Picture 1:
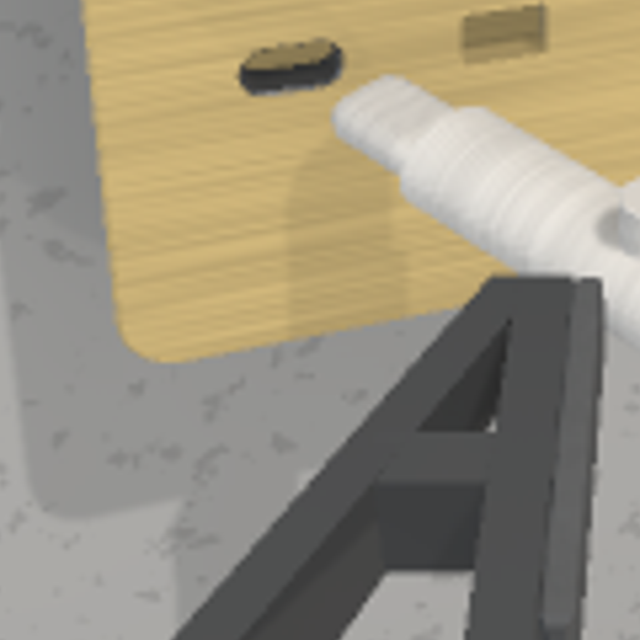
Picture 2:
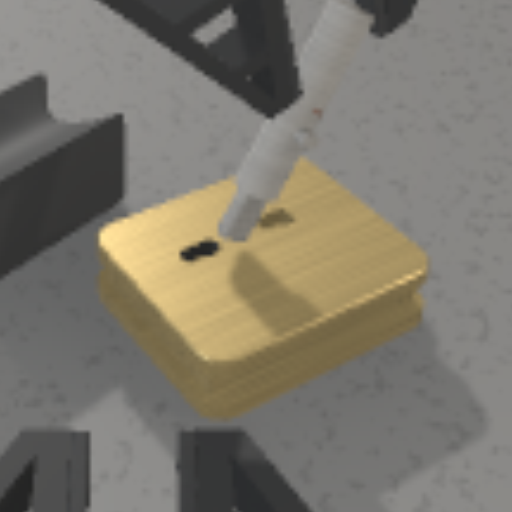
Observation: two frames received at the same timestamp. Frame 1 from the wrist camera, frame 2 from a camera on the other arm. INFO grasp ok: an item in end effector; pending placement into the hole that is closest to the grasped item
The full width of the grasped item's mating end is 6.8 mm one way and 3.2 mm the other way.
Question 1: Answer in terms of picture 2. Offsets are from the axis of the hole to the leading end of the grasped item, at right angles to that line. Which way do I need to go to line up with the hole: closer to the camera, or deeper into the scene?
Closer to the camera.
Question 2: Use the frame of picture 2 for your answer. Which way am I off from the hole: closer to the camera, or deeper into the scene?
Deeper into the scene.
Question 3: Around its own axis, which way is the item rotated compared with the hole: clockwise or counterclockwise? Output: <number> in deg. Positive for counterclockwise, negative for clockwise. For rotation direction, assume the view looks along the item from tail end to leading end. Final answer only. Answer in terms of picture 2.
+1
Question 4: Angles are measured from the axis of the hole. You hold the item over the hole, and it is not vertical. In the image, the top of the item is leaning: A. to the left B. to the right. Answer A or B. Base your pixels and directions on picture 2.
B
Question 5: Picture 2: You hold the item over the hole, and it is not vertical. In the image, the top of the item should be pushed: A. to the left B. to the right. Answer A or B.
A
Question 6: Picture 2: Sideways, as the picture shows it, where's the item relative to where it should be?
Too far right
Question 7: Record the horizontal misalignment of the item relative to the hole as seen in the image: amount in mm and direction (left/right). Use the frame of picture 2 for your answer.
5 mm right
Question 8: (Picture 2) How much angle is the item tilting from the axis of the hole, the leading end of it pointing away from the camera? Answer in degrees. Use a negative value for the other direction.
-18
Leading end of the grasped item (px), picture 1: [364, 102]
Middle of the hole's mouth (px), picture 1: [292, 68]
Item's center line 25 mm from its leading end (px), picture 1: [609, 254]
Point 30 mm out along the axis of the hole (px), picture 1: [356, 329]
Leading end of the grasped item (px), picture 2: [230, 236]
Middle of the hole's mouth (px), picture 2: [200, 251]
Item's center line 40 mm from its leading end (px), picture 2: [341, 30]
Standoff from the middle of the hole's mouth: 3 mm
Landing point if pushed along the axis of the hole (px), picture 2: [230, 248]
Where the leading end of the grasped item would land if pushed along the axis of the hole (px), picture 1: [358, 83]
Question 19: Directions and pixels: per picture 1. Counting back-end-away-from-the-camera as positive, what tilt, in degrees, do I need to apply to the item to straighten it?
-7 degrees
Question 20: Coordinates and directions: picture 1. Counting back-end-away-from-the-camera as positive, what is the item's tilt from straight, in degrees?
7 degrees
